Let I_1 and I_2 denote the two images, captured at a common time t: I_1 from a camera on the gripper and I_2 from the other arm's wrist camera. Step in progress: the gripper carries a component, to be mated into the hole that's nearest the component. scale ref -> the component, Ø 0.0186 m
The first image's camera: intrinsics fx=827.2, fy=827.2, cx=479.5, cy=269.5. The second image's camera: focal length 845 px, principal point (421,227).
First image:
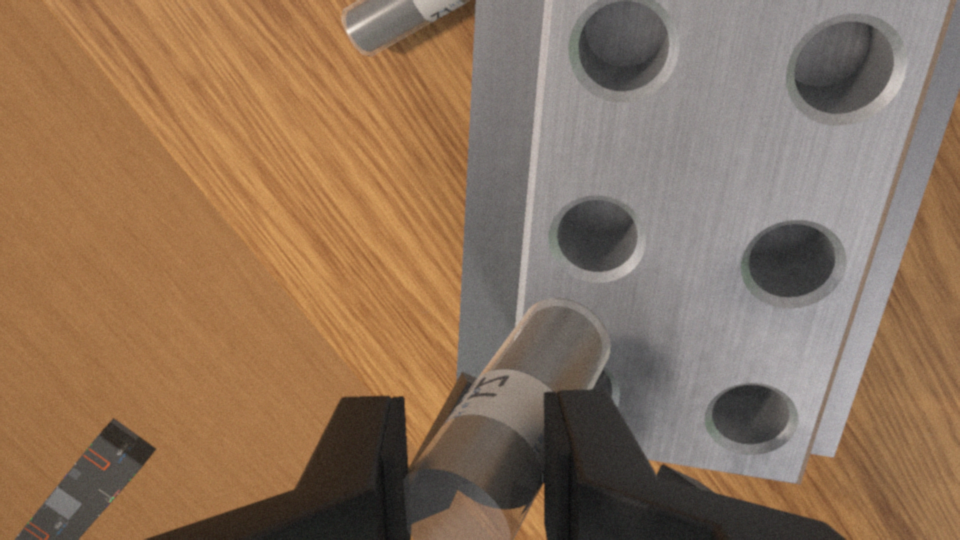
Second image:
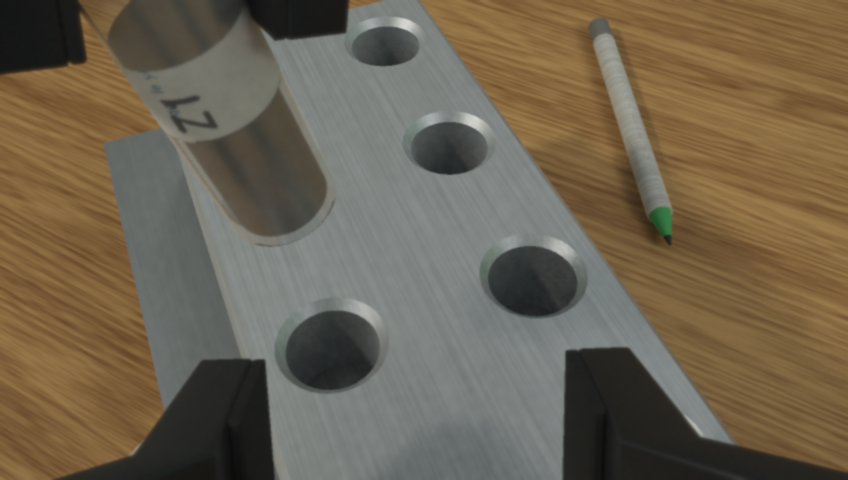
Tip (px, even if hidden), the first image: (566,336)
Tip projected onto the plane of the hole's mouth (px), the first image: (581,240)
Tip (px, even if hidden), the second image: (285,203)
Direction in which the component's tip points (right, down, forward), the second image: [0.23, 0.57, 0.79]
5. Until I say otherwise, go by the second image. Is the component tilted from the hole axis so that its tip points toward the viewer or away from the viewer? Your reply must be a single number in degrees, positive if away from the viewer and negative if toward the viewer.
3
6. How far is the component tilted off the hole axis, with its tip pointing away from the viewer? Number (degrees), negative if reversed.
3
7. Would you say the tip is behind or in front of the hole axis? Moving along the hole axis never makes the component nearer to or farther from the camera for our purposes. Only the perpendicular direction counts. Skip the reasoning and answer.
In front
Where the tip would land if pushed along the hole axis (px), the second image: (315,350)
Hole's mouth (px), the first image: (596,240)
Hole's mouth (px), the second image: (331,343)
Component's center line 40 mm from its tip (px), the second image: (175,21)
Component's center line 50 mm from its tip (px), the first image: (462,502)
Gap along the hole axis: 44.5 mm
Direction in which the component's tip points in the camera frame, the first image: [0.40, -0.44, 0.81]
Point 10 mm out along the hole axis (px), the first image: (594,258)
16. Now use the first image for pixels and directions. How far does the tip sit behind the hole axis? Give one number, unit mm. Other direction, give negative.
0.5
